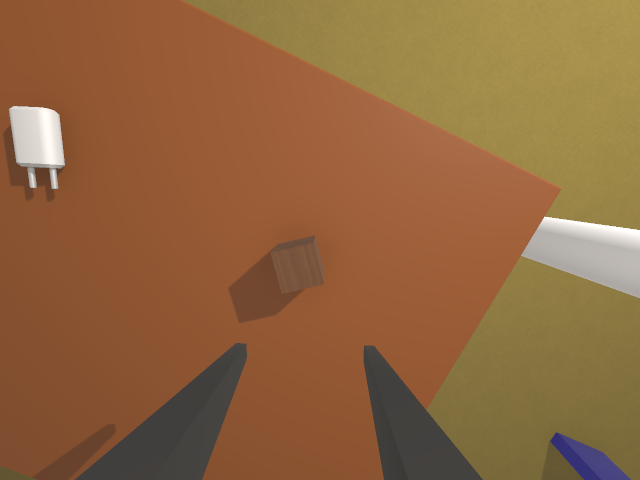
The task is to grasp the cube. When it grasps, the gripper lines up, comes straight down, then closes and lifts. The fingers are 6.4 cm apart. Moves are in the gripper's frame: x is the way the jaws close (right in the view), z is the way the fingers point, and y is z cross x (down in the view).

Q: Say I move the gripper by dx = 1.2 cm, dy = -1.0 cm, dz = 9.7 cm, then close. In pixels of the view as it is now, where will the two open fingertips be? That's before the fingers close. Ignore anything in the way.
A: [289, 277] and [363, 278]

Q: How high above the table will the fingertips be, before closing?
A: 1.9 cm

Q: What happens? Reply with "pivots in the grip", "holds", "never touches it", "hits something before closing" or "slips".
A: hits something before closing
